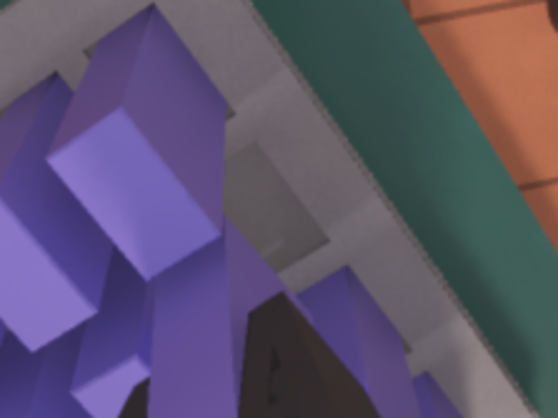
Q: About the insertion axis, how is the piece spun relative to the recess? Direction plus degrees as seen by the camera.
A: CCW 3°

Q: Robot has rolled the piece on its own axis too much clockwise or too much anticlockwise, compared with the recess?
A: anticlockwise

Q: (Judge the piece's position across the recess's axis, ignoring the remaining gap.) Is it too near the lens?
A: Yes

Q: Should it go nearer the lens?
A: No

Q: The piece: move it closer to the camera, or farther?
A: Farther

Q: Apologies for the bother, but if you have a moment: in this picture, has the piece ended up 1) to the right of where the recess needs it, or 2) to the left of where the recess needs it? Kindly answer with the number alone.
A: 2

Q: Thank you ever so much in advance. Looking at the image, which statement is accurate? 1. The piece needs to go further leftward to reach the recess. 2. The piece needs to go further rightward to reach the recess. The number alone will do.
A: 2

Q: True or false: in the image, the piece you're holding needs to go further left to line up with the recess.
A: False

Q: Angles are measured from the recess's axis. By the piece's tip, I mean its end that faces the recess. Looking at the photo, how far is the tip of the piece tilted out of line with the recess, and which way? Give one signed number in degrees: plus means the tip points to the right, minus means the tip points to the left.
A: -2°

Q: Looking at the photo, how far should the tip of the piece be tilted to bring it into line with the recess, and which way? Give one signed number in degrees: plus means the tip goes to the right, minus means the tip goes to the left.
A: 2°
